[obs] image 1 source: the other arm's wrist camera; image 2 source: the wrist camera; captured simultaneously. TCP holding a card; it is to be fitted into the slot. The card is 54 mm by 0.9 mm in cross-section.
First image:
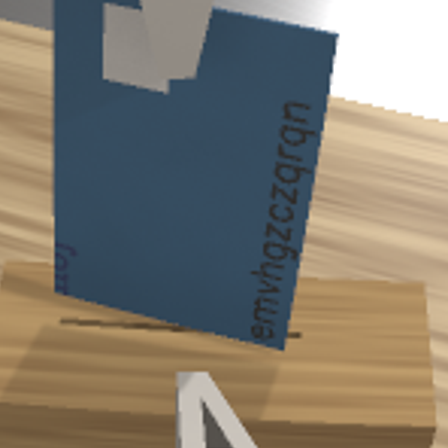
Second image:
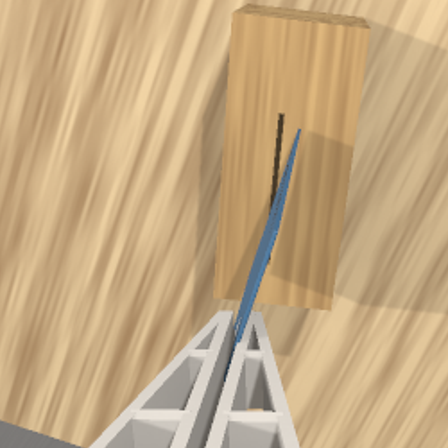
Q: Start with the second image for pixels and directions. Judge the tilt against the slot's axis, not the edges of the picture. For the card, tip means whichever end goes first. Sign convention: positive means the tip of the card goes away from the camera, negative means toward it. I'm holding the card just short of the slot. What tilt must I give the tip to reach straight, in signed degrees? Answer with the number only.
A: -3
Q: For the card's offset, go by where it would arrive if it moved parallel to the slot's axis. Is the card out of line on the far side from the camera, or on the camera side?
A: On the far side from the camera, 3 mm.
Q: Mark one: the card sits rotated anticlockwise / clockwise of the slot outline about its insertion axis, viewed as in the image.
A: clockwise
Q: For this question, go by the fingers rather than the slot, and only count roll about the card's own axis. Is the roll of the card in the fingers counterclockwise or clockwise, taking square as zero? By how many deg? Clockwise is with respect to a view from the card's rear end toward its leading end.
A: Clockwise, 18°
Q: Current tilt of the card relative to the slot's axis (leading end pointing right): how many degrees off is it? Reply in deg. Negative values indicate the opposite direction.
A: 1
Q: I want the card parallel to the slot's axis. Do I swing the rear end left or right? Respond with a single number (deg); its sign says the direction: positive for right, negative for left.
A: 1
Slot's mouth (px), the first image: (179, 328)
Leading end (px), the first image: (167, 321)
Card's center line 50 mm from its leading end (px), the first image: (181, 153)
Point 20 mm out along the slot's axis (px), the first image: (181, 268)
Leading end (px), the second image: (274, 203)
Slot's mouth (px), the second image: (273, 192)
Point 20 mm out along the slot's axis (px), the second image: (268, 216)
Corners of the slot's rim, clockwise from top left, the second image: (278, 114), (284, 115), (269, 264), (264, 263)
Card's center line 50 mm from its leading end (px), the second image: (256, 270)
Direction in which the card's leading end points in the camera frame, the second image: [0.02, -0.28, 0.96]
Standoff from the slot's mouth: 3 mm
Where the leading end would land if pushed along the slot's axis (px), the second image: (275, 200)
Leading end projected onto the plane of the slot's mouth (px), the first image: (167, 330)
